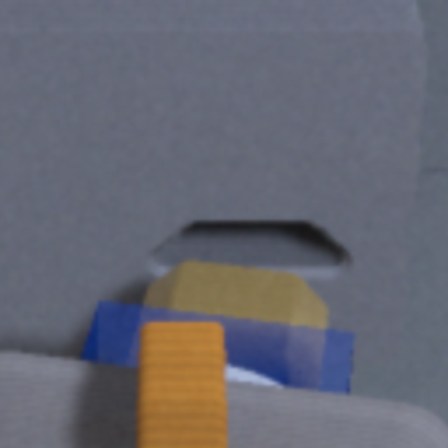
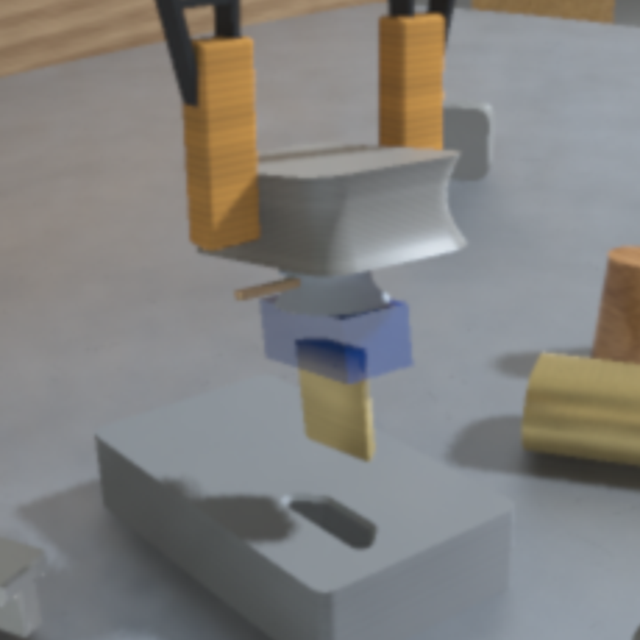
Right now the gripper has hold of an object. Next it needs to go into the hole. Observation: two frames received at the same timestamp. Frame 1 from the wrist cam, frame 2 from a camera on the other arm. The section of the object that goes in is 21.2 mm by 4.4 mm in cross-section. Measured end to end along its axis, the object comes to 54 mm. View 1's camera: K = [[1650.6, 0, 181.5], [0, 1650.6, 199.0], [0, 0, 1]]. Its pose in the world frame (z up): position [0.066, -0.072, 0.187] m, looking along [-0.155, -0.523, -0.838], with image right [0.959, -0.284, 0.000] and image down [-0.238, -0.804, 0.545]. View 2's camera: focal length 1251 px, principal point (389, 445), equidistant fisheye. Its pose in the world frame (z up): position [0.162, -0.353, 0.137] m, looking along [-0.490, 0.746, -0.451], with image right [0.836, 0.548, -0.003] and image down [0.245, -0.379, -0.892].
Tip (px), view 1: (239, 281)
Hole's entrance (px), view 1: (250, 249)
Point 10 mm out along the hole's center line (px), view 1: (253, 297)
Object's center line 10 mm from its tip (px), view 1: (229, 332)
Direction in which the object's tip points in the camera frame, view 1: [0.14, -0.52, 0.84]
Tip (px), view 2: (345, 447)
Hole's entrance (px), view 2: (334, 517)
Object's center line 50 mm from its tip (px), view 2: (319, 182)
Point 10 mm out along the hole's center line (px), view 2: (332, 471)
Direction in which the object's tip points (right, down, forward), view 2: [0.08, 0.94, 0.34]
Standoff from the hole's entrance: 13 mm
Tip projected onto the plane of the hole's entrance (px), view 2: (346, 506)
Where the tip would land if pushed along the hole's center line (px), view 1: (236, 219)

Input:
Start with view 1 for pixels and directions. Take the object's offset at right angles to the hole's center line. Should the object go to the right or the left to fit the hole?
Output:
It should go to the right.

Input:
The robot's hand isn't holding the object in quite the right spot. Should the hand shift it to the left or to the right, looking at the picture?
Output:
It should shift it to the right.

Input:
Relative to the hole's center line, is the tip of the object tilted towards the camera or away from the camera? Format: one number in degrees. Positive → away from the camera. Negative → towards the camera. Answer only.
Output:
2

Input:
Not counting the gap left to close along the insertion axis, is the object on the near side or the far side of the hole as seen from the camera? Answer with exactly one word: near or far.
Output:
near

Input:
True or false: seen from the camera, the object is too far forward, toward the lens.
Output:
True

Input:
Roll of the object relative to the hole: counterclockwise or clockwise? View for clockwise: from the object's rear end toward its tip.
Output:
Clockwise

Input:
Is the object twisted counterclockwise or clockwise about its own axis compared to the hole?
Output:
Clockwise

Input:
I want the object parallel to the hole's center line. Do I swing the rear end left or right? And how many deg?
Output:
Right, 8°
